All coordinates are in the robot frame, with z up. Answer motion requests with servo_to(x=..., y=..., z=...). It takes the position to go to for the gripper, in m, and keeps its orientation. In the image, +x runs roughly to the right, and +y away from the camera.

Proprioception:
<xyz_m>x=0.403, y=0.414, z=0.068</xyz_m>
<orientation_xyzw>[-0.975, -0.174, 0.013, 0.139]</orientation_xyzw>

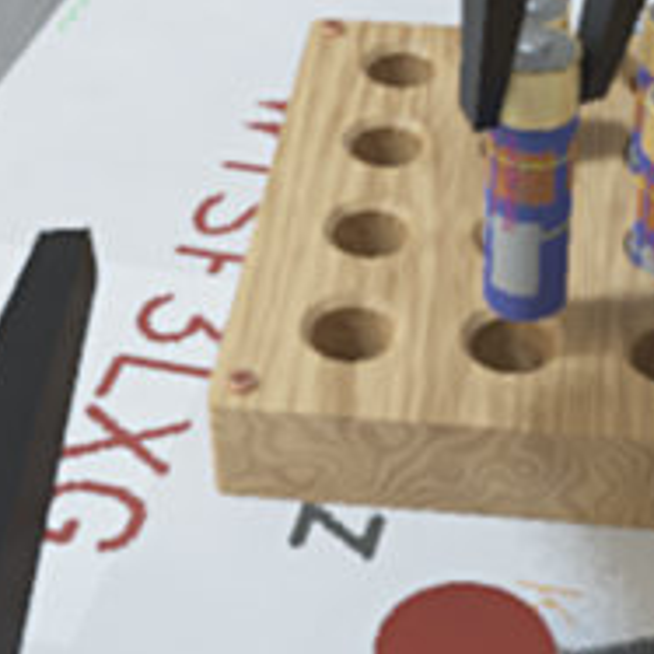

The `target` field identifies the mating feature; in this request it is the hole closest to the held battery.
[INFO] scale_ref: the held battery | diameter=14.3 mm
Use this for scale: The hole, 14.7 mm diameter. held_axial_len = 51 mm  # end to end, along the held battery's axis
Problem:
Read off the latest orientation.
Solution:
[-0.975, -0.174, 0.013, 0.139]
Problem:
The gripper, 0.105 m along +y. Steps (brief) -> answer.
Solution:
Now at x=0.403, y=0.414, z=0.068
Move by x=0.000, y=0.105, z=0.000
x: 0.403 + 0.000 = 0.403
y: 0.414 + 0.105 = 0.519
z: 0.068 + 0.000 = 0.068
Final answer: servo_to(x=0.403, y=0.519, z=0.068)
